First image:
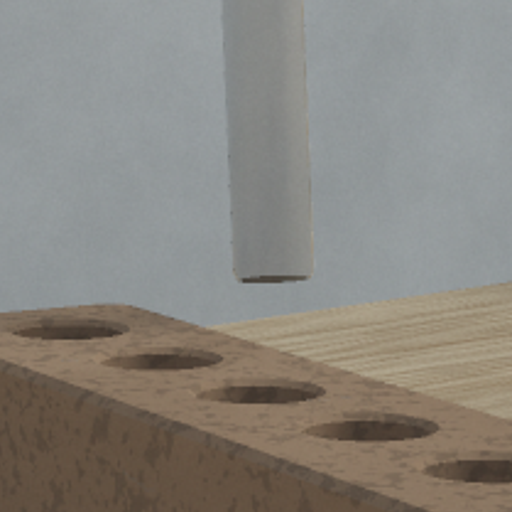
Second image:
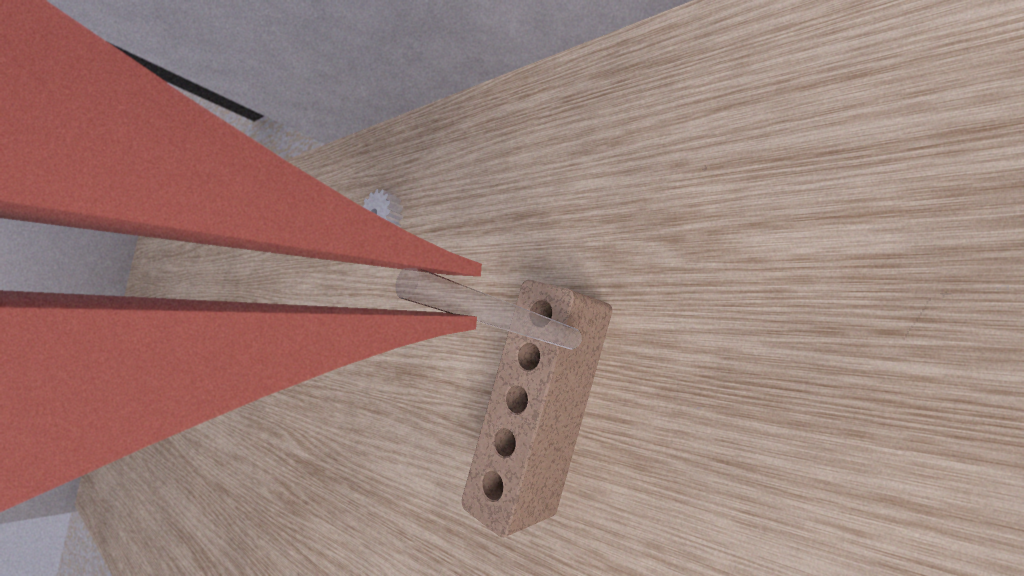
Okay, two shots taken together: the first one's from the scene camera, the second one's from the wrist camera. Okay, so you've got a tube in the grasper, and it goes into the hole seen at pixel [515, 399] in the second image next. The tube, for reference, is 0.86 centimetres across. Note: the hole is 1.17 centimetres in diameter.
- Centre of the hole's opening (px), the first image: x=256, y=390
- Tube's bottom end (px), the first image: x=274, y=279
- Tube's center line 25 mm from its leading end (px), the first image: x=263, y=40
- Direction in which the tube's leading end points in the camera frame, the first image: [0.04, 1.00, 0.06]
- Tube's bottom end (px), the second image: x=572, y=338
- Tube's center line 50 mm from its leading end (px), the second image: x=493, y=311
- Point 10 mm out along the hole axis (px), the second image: x=501, y=399
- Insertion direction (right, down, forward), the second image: [0.60, 0.18, 0.78]
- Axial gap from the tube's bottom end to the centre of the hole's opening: 4 mm
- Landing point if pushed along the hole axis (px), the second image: x=578, y=339
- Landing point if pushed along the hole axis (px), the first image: x=273, y=320

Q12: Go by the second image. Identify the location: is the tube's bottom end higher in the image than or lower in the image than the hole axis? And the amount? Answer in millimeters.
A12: Higher, 26 mm

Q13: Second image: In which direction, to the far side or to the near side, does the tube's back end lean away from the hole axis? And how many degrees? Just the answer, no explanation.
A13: 0°

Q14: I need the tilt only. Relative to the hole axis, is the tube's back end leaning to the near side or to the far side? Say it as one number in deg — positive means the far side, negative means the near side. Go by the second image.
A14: 0

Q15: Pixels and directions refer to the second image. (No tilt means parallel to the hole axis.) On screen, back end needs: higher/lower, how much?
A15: Lower, 4°

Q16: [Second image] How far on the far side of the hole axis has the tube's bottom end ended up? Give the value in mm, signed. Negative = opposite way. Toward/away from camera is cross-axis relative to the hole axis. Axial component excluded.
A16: -29

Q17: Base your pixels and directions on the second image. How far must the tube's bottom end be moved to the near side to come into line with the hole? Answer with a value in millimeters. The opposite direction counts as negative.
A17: -29

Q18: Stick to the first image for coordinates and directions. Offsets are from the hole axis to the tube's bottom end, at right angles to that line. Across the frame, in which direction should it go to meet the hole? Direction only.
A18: left
